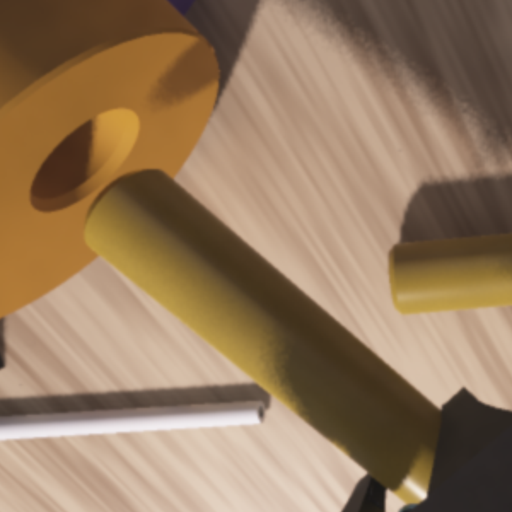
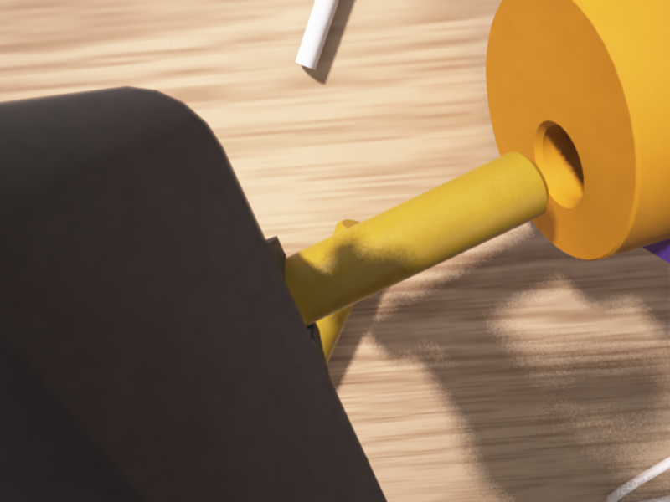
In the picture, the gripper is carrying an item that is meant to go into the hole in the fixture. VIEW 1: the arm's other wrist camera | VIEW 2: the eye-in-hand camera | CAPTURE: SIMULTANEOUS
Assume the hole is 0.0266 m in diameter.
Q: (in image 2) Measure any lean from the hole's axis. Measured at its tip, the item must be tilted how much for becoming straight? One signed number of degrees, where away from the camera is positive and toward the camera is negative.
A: -6°

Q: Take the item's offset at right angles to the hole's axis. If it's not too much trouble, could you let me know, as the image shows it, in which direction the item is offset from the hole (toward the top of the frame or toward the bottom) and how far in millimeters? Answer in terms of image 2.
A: Toward the bottom of the frame, 2.4 mm

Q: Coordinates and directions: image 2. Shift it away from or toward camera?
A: Away

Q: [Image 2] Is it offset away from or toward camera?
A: Toward

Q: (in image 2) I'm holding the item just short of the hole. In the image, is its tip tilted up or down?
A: Up

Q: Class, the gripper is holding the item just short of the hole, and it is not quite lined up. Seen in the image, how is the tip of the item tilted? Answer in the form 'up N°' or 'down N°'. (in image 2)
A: up 7°

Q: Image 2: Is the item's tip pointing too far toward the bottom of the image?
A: No
